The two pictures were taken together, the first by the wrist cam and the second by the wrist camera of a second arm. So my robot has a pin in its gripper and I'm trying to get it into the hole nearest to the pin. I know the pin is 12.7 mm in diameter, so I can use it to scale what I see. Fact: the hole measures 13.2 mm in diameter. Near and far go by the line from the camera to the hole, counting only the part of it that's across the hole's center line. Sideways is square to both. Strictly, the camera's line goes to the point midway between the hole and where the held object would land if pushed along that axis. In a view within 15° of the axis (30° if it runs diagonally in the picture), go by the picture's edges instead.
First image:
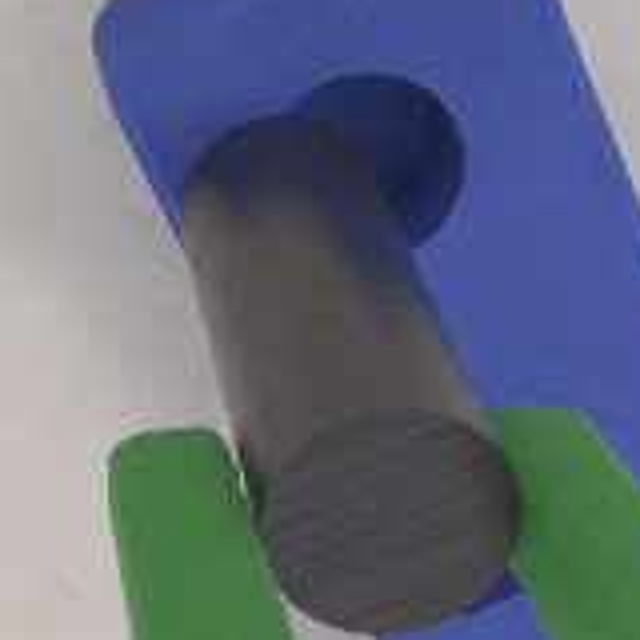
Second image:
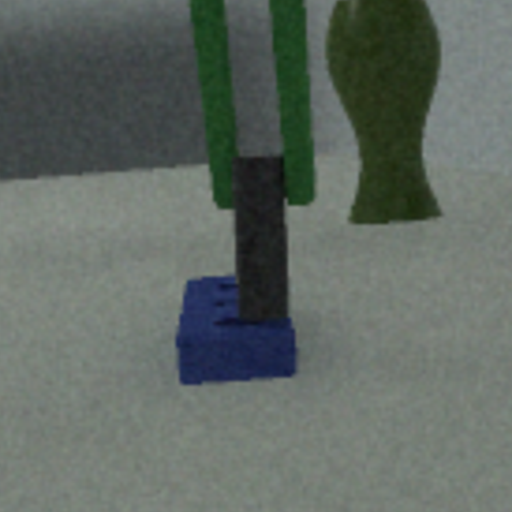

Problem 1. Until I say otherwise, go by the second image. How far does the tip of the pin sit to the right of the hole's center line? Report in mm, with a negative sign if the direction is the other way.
5.8

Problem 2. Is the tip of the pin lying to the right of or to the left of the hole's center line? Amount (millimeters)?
right, 5.8 mm

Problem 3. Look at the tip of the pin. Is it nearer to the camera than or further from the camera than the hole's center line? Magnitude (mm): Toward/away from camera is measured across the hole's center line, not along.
nearer, 0.5 mm

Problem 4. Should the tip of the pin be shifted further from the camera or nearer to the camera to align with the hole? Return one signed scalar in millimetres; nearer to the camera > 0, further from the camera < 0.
-0.5

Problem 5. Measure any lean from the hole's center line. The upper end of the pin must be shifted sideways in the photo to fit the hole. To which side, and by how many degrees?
Left, 2°
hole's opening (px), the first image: (362, 172)
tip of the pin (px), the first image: (277, 208)
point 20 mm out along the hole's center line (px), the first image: (434, 295)
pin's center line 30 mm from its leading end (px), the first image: (359, 436)
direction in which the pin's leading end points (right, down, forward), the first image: [-0.03, -0.44, 0.90]
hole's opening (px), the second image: (240, 321)
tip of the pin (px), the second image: (263, 316)
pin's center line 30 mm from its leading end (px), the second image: (259, 192)
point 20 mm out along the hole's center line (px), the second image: (234, 240)
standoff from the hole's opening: 1.0 mm
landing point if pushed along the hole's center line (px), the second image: (264, 320)
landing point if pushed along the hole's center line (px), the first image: (275, 203)
